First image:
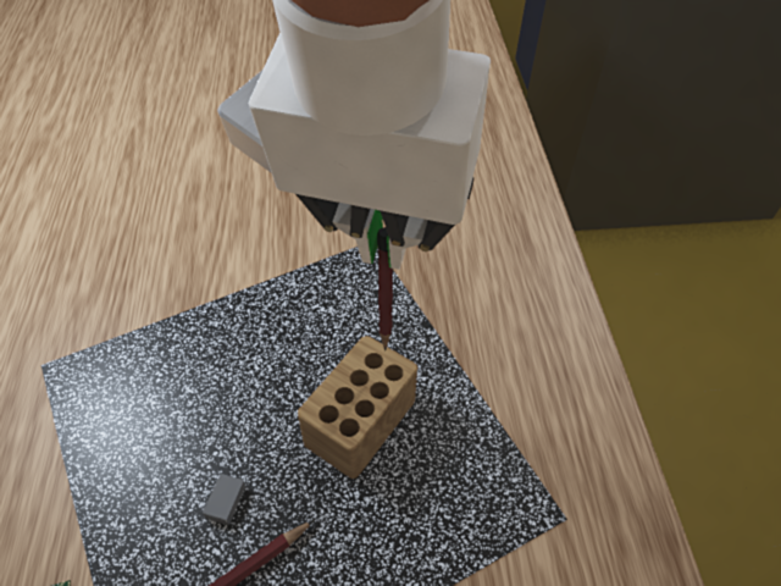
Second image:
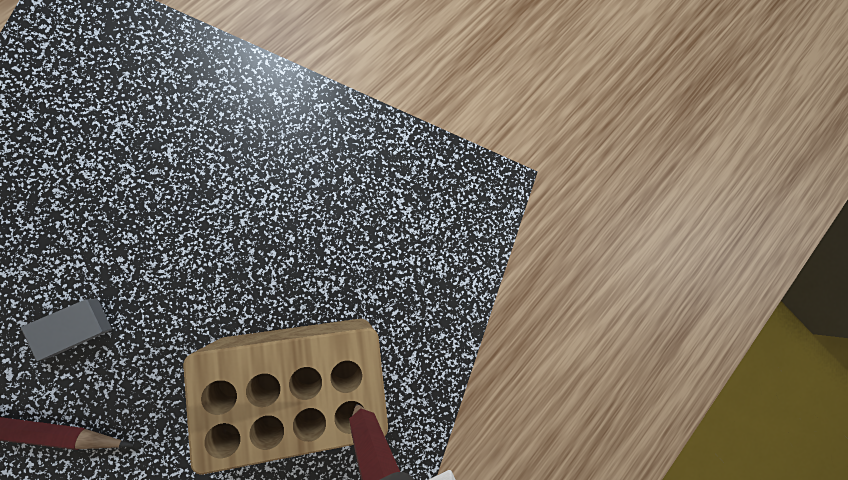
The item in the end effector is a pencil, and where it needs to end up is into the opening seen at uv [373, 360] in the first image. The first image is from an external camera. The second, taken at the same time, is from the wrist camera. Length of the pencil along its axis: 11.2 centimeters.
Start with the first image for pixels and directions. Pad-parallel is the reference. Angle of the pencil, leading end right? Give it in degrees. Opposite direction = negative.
+1
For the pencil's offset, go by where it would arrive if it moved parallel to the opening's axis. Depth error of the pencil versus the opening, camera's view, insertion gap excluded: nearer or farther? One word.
nearer
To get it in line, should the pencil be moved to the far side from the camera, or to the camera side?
To the far side from the camera, 2.2 mm.
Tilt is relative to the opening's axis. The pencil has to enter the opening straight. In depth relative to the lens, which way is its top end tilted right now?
Away from the lens
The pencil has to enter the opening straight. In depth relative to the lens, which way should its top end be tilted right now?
Toward the lens
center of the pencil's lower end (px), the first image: (385, 350)
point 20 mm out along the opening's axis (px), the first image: (373, 344)
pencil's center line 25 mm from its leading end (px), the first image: (385, 327)
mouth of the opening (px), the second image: (346, 376)
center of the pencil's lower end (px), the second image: (357, 405)
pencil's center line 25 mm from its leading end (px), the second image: (363, 425)
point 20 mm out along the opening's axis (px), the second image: (348, 388)
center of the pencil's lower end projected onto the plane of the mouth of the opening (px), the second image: (354, 393)
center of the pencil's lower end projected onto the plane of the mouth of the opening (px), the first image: (385, 363)
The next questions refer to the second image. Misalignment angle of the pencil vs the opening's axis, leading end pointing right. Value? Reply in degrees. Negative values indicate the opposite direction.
-2
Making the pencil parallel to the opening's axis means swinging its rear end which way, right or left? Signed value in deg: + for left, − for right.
+2
